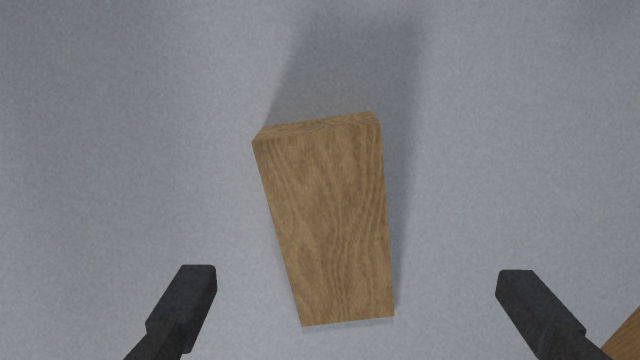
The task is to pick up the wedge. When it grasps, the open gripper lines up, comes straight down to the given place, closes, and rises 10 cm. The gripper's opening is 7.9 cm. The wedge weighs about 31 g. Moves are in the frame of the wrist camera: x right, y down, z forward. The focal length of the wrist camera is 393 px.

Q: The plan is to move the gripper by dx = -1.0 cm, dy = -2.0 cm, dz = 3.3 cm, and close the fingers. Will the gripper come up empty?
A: No
